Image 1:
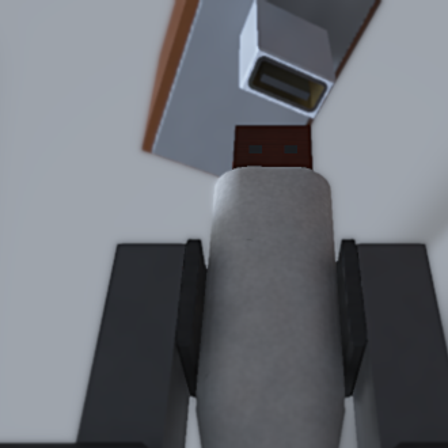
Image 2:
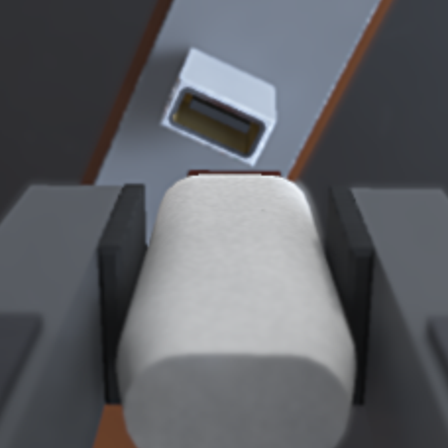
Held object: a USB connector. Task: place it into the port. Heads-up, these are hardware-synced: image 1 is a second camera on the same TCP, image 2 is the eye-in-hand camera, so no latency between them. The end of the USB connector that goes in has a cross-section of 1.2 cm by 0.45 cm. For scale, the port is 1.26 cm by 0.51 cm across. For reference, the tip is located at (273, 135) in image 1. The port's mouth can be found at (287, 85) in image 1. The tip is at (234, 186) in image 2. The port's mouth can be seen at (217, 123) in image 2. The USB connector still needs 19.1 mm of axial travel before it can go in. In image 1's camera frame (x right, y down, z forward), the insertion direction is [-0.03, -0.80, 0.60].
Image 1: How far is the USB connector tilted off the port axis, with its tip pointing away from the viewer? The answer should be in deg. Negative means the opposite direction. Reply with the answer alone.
-5.9

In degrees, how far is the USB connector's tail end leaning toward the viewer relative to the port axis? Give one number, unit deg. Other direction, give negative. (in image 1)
-5.9

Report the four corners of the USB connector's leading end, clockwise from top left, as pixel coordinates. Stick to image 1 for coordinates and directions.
(234, 123), (312, 124), (310, 147), (236, 146)

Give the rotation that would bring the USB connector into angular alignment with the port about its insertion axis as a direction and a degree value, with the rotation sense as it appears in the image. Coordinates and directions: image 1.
clockwise 24.6 deg

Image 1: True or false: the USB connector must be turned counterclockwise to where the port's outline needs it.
False

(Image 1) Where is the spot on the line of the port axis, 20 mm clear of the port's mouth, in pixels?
(293, 151)

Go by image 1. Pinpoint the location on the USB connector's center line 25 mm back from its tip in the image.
(272, 261)

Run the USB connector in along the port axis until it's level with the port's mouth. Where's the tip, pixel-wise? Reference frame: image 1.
(270, 73)

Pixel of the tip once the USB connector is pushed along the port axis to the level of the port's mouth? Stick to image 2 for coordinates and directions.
(238, 138)

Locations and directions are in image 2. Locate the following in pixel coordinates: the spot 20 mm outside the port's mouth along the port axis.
(208, 171)

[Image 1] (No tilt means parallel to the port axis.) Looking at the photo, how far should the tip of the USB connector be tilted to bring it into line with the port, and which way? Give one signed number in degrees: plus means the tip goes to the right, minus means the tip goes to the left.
-2.6°

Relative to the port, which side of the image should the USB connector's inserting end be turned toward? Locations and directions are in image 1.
Left

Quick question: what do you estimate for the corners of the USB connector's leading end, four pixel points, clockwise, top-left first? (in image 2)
(187, 169), (280, 170), (280, 203), (188, 203)

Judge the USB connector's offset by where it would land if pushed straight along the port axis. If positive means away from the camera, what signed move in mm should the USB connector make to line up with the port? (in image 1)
+2.7 mm

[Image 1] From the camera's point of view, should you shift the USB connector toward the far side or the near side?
The far side

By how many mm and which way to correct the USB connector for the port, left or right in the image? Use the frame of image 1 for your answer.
3.1 mm right

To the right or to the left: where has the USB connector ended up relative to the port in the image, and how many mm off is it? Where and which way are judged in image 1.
To the left, 3.1 mm
